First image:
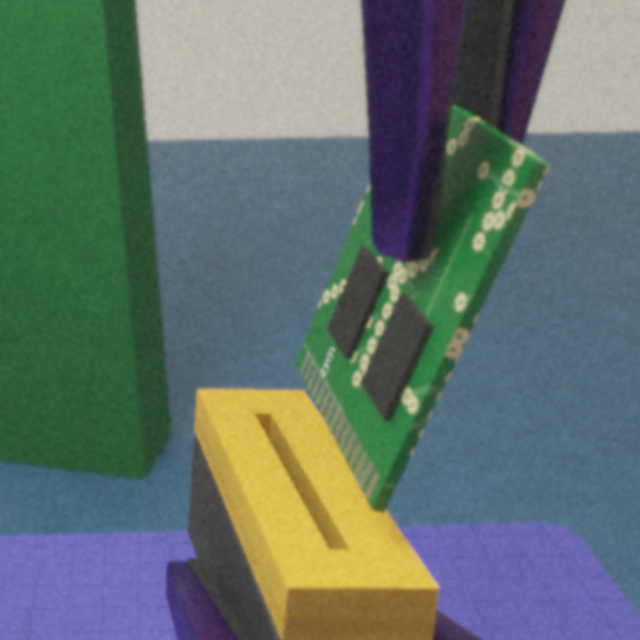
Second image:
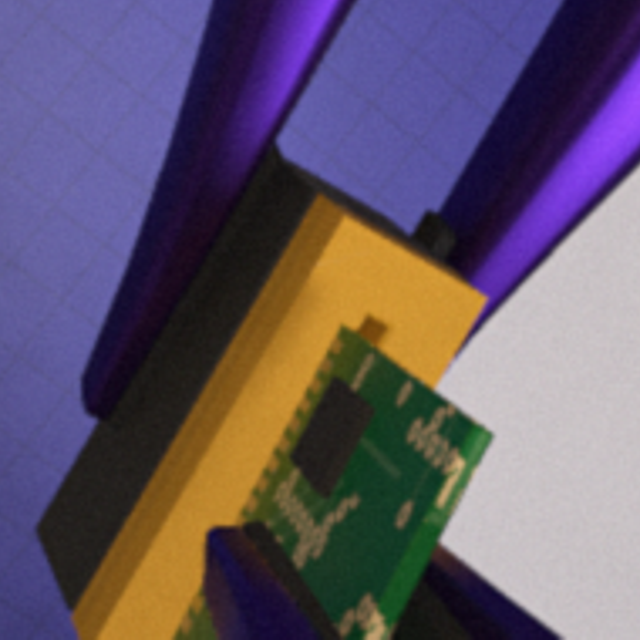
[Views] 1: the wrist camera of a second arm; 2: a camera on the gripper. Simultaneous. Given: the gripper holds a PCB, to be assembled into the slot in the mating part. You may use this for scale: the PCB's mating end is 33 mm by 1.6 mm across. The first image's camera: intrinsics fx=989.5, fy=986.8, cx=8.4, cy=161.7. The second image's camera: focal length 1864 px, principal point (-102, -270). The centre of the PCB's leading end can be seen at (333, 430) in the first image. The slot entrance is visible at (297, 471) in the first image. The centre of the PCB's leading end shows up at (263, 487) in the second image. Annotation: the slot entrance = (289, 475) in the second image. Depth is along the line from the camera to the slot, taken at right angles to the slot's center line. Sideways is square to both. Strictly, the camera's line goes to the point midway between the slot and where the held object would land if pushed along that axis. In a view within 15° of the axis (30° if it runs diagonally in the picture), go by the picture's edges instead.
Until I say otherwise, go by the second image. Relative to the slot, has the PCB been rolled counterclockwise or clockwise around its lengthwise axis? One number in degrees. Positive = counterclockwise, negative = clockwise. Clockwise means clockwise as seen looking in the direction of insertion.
-0.3

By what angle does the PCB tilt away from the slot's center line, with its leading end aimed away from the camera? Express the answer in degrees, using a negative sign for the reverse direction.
15.2

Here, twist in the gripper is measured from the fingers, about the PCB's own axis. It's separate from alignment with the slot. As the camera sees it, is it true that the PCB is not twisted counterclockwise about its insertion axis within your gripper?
Yes

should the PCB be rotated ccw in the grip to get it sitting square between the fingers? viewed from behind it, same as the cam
yes

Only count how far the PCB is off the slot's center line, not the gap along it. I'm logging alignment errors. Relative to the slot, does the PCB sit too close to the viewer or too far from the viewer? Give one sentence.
It sits too close to the viewer.

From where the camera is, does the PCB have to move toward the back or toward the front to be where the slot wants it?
back

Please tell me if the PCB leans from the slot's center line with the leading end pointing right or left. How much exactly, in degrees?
0.0°
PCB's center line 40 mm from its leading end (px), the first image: (454, 156)
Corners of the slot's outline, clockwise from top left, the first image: (254, 411), (271, 411), (351, 548), (330, 548)
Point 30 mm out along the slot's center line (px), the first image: (317, 257)
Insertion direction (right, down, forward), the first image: [-0.02, 0.97, 0.23]
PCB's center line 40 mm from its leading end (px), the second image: (355, 622)
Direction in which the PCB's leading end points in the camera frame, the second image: [0.03, 0.16, 0.99]
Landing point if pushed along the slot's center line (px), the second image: (244, 460)
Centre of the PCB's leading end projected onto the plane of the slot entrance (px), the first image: (329, 468)

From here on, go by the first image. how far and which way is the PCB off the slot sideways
4.1 mm right
